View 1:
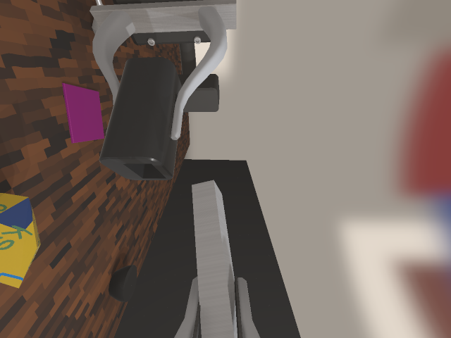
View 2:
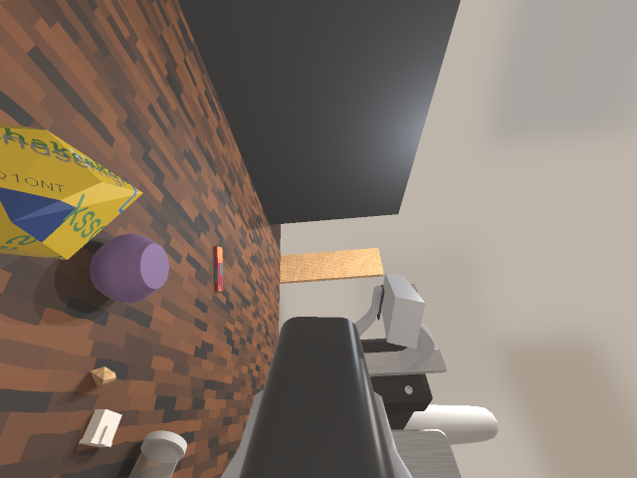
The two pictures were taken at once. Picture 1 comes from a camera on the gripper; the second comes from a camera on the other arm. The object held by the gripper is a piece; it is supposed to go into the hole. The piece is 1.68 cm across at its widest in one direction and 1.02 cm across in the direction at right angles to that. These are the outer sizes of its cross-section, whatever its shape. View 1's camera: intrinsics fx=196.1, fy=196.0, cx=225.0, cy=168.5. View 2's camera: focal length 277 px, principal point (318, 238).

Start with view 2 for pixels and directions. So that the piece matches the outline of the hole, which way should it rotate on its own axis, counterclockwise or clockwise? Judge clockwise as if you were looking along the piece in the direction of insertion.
Clockwise

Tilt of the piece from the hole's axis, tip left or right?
Left

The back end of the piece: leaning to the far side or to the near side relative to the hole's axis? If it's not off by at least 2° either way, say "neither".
Far side

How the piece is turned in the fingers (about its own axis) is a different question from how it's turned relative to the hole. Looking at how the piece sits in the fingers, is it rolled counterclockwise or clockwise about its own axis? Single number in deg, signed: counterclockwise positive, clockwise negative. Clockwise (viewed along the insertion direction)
13

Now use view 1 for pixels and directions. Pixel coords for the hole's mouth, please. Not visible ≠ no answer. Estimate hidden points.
(146, 171)

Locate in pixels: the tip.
(207, 189)

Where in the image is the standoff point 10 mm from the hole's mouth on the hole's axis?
(142, 192)

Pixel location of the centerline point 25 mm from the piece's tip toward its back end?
(213, 243)

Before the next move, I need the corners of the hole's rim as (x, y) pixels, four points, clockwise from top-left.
(122, 163), (151, 163), (166, 178), (142, 178)

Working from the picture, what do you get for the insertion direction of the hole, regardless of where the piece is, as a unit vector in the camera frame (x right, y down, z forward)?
[0.01, -0.93, 0.37]

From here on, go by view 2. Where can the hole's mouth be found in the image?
(327, 352)

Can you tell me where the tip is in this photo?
(405, 322)

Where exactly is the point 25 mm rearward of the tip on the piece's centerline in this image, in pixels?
(398, 304)

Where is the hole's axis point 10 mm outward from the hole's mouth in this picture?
(326, 336)

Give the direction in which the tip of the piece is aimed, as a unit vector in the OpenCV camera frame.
[-0.17, 0.03, -0.98]

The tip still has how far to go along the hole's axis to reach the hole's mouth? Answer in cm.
0.63 cm

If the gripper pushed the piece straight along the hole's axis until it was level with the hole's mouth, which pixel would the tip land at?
(411, 332)

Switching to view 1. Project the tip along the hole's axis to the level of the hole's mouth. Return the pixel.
(208, 177)

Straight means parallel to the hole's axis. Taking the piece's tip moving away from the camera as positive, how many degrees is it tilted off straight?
11°
